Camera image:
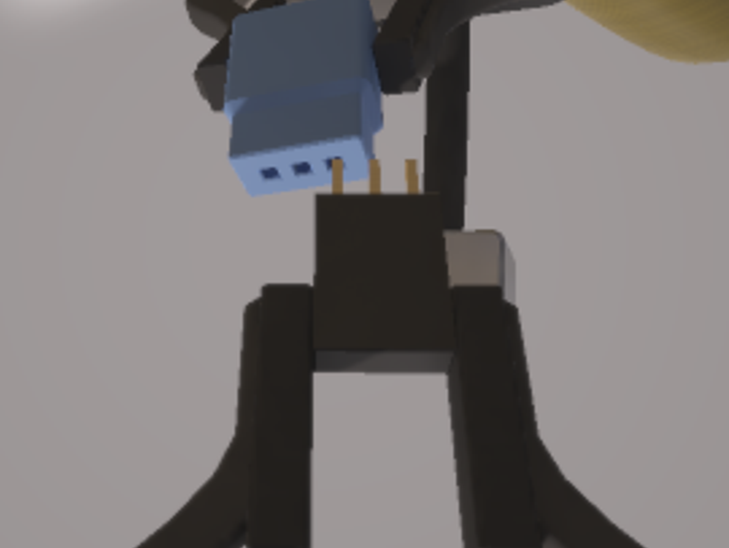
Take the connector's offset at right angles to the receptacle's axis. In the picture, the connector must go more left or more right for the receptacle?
More left
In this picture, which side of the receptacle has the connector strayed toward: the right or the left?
It has strayed toward the right.
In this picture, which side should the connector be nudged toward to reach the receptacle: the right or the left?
It should be nudged toward the left.
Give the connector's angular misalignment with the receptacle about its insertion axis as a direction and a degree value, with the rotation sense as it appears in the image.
clockwise 16 deg
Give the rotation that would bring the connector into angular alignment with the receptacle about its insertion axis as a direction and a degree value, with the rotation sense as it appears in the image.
anticlockwise 16 deg
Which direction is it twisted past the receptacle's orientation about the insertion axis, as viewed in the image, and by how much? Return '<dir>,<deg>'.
clockwise,16
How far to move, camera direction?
7.2 mm away from the camera.
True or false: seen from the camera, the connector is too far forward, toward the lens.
True
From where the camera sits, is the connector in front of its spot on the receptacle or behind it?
in front
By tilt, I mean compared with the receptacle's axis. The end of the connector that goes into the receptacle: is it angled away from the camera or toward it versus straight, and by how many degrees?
Away from the camera, 2°
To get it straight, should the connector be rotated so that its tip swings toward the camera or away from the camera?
Toward the camera
